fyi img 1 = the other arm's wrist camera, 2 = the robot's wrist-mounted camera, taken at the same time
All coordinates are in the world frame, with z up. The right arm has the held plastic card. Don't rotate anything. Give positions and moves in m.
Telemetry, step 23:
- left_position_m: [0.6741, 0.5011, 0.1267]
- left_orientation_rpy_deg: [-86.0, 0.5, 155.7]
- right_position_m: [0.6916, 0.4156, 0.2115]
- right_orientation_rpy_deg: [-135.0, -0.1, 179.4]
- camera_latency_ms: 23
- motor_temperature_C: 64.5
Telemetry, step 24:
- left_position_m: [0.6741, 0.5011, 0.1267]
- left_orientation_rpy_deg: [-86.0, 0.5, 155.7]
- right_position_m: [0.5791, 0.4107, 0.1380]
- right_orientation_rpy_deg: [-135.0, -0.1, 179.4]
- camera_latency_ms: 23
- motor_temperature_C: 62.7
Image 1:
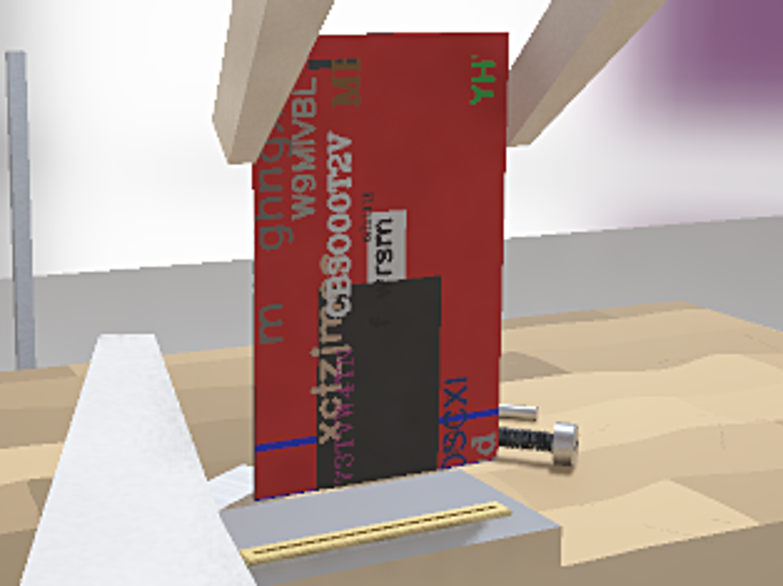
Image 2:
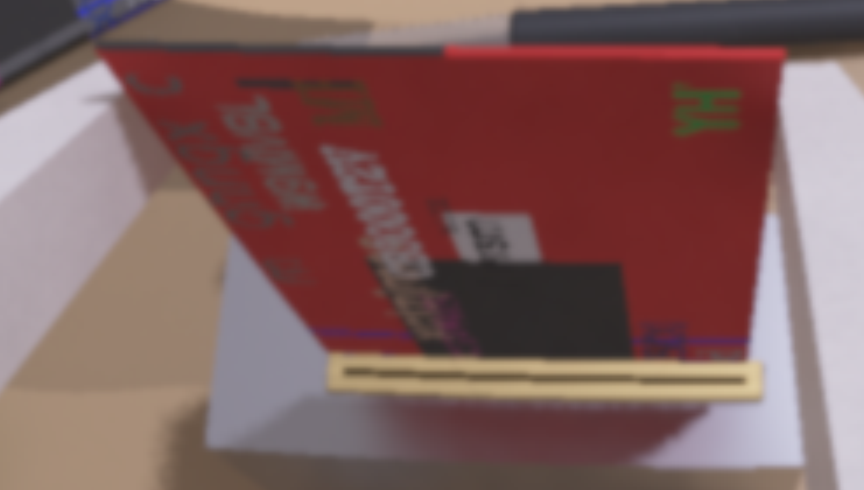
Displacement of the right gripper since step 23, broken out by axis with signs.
[-0.1125, -0.0049, -0.0735]
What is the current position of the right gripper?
[0.5791, 0.4107, 0.1380]
